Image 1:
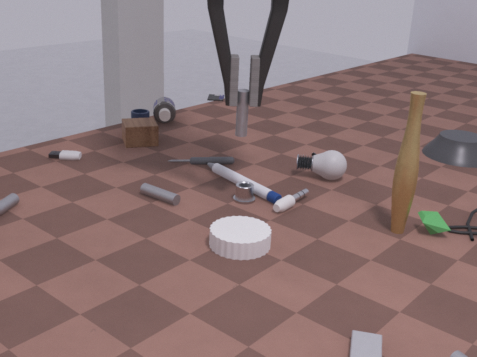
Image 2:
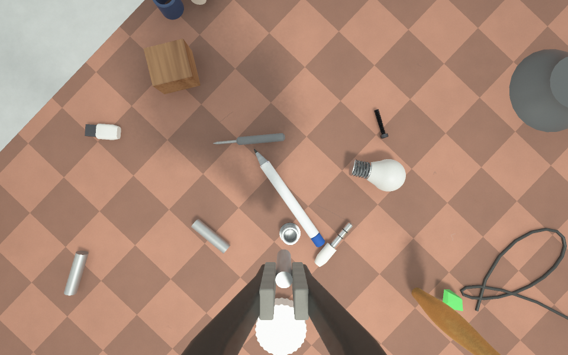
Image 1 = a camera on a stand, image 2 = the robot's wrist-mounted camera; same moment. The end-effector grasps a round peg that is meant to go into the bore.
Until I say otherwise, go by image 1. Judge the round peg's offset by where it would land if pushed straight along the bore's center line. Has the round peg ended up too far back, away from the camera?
No
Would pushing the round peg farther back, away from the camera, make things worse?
No
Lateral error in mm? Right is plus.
-6 mm
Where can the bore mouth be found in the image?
(244, 184)
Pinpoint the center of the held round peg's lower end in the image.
(241, 135)
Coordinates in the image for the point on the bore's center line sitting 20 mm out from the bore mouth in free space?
(245, 164)
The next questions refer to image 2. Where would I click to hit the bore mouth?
(290, 236)
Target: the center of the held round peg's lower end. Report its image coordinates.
(283, 255)
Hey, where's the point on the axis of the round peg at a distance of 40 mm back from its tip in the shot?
(284, 278)
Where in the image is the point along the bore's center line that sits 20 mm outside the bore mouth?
(290, 241)
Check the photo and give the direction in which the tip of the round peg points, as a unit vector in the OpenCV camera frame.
[0.00, -0.06, 1.00]
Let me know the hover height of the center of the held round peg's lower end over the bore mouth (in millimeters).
50 mm
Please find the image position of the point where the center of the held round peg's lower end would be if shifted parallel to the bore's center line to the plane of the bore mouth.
(283, 240)
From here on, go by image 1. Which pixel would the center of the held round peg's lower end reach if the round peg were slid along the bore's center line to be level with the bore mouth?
(238, 186)
